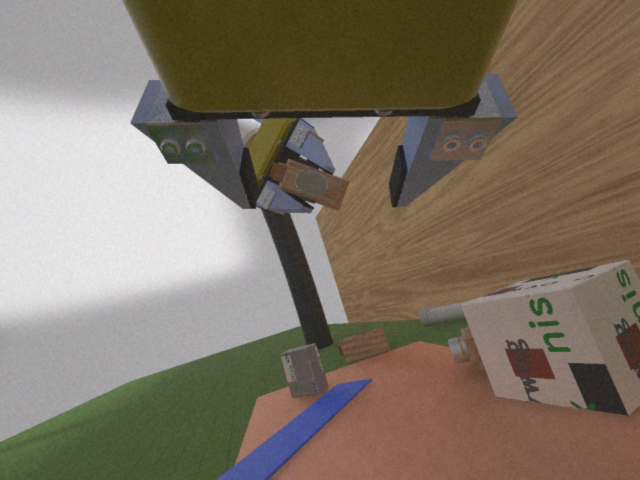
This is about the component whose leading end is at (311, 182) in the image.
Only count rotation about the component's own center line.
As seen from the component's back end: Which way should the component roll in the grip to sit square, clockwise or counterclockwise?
Counterclockwise

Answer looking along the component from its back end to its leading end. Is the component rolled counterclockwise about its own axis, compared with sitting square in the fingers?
No

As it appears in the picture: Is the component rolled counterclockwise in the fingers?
Yes
